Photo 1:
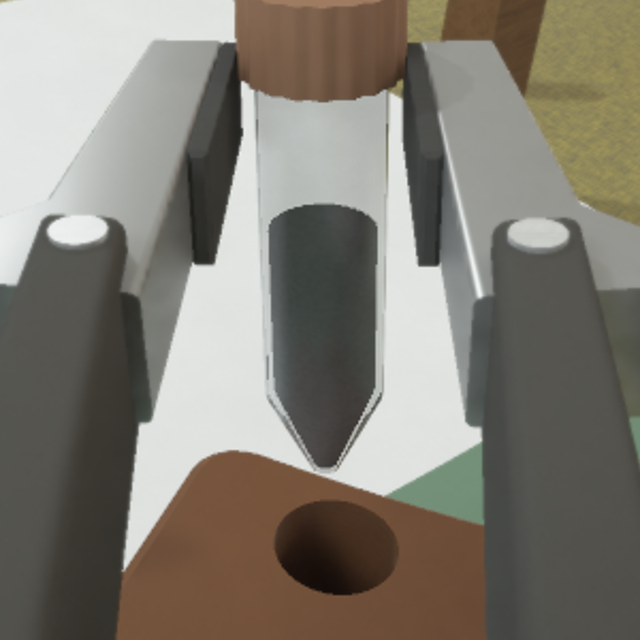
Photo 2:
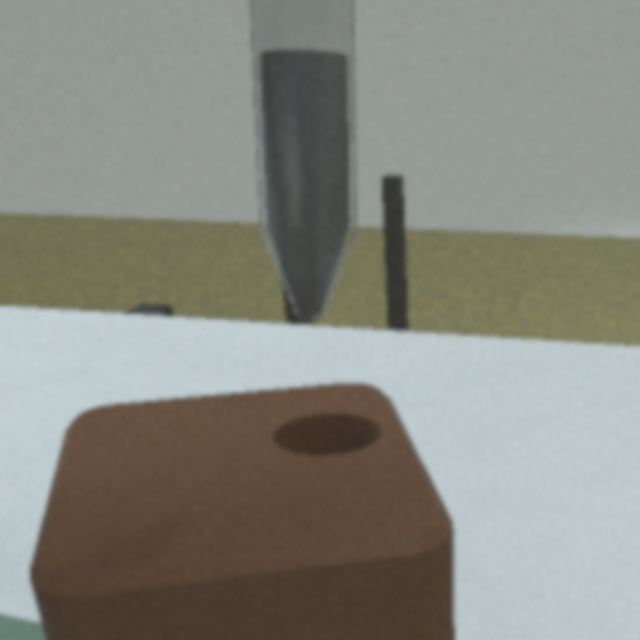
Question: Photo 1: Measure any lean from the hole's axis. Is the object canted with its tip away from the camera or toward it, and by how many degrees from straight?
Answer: Tip toward the camera, 5.7°
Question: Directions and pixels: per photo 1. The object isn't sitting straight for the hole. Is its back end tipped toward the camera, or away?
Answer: Away
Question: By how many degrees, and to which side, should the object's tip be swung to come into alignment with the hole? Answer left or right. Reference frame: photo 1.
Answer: 8.5 degrees, left
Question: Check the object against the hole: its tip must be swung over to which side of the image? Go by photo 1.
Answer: Left
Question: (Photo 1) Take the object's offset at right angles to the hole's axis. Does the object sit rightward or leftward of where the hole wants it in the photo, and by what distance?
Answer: Leftward, 4.2 mm
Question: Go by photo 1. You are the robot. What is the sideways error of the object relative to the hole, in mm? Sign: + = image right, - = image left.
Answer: -4.2 mm
